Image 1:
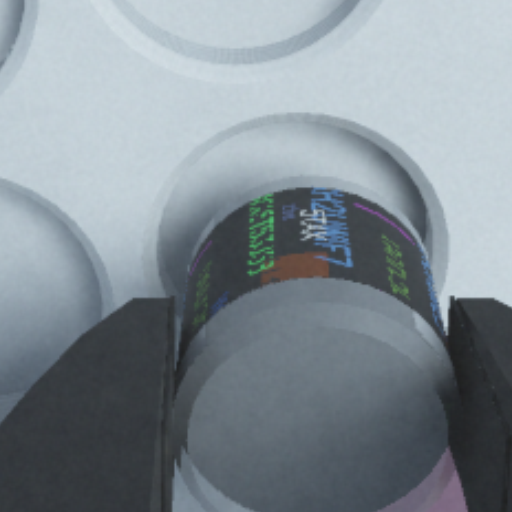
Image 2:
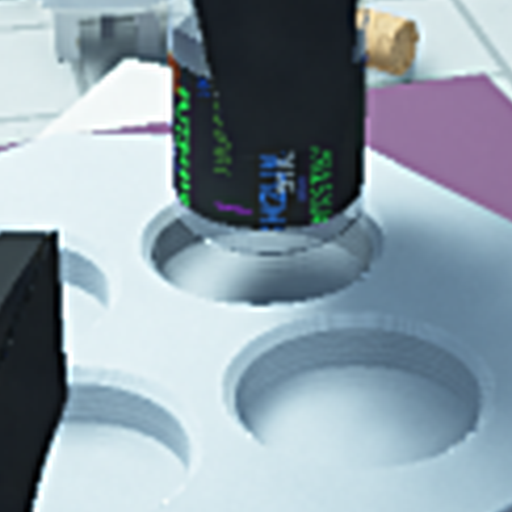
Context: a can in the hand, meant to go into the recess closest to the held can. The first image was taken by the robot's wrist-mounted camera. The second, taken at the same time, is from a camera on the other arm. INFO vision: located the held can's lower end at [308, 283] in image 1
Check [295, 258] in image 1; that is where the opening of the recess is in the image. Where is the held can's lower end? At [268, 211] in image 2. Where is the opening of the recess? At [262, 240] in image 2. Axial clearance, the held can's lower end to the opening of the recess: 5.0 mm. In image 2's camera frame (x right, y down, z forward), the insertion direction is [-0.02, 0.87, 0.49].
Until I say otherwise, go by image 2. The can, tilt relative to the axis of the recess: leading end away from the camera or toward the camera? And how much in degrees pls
away, 1.5°

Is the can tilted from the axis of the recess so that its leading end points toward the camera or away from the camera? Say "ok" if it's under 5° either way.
ok

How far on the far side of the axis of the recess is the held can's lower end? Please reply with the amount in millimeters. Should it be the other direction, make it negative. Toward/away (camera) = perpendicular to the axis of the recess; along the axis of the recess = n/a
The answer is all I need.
1.8

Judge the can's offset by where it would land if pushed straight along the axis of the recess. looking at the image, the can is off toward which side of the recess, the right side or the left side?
the right side

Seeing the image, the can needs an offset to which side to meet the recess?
The left

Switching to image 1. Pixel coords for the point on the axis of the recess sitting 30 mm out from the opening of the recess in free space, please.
[305, 362]

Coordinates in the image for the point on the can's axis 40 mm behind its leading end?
[316, 436]

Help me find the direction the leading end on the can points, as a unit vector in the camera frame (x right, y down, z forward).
[0.04, -0.43, 0.90]

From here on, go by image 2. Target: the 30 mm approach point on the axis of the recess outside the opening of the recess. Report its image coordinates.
[261, 87]

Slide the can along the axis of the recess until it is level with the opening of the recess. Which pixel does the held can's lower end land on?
[269, 235]

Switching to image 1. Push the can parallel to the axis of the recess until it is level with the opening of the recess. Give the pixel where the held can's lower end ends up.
[306, 267]
